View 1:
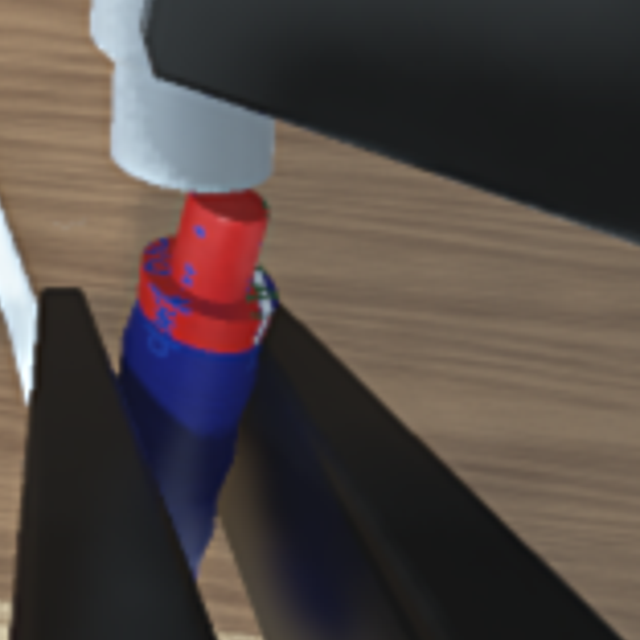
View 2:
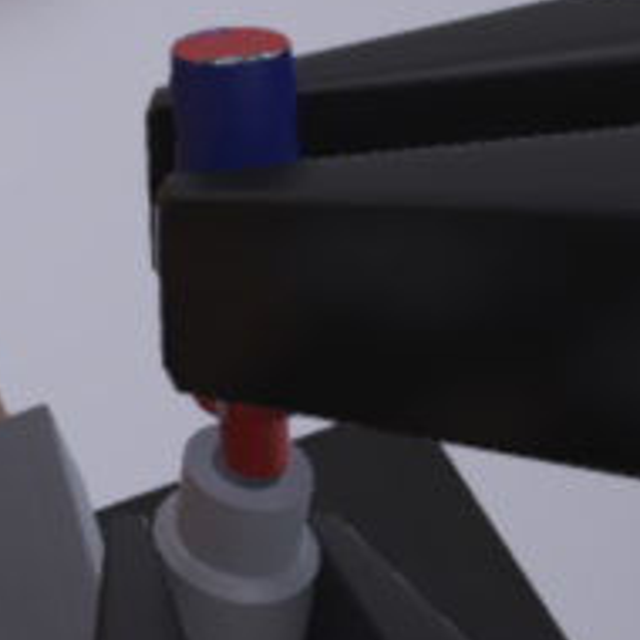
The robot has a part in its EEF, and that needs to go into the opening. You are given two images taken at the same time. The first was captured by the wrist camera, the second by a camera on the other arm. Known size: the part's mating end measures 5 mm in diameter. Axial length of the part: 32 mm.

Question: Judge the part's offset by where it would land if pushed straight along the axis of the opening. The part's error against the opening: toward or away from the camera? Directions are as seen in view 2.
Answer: Toward

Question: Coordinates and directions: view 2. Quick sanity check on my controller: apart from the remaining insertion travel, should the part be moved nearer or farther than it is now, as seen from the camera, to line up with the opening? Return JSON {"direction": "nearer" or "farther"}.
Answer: {"direction": "farther"}

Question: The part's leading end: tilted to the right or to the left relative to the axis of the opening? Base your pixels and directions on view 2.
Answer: Right

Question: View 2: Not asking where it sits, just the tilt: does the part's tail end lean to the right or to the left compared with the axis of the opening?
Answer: Left

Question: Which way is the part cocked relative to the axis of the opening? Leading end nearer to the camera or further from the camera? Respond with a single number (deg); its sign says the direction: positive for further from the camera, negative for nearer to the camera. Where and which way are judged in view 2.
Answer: -5

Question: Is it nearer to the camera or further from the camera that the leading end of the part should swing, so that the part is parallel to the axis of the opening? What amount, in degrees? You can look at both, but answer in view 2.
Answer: 5° further
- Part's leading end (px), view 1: (229, 199)
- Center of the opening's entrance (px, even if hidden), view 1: (190, 158)
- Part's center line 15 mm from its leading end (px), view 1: (177, 398)
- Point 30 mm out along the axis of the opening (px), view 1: (170, 601)
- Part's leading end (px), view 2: (255, 459)
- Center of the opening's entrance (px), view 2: (247, 464)
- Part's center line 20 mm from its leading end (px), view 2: (240, 212)
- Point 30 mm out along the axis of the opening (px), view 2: (302, 119)
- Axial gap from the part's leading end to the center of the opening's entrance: 2.7 mm
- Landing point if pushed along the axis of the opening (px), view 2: (251, 488)
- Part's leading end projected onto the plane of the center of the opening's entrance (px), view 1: (231, 157)

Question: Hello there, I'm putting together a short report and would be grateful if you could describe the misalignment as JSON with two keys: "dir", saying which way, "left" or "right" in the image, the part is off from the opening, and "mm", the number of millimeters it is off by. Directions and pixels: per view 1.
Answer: {"dir": "right", "mm": 2.4}

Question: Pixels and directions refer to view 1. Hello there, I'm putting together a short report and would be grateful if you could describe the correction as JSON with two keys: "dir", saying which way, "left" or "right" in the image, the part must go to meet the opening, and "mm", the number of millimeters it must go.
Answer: {"dir": "left", "mm": 2.4}
